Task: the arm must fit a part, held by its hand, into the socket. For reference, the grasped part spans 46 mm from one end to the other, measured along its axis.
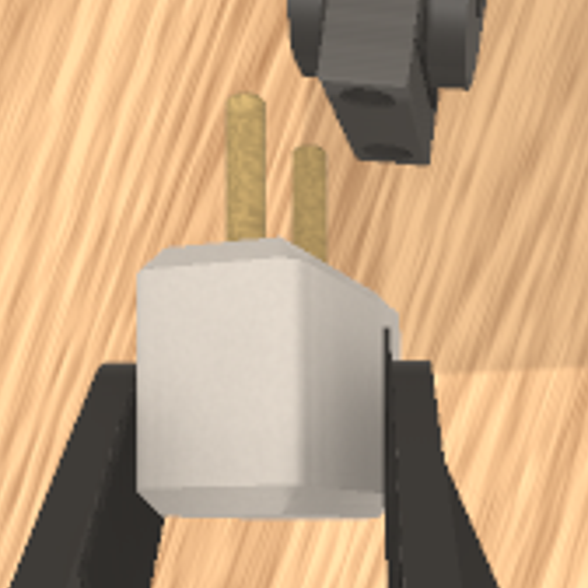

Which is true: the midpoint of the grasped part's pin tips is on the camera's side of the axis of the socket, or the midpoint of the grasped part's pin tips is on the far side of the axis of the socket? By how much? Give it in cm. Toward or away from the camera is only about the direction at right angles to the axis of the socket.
0.2 cm to the far side
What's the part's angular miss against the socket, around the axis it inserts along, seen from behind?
11 degrees counterclockwise
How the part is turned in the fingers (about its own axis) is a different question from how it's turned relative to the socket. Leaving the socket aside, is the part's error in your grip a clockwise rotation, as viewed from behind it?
No
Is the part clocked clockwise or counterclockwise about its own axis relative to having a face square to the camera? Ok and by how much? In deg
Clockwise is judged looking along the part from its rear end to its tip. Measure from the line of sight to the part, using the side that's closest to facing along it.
23° counterclockwise
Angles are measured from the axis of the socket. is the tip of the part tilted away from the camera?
yes
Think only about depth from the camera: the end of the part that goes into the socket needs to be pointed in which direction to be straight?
Toward the camera
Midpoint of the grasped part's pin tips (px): [279, 125]
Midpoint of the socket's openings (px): [378, 127]
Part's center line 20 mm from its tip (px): [279, 292]
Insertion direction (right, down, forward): [0.14, -0.99, 0.06]
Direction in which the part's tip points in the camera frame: [-0.01, -1.00, 0.09]
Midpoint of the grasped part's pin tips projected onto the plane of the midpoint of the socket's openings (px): [280, 116]
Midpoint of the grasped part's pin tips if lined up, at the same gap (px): [376, 135]
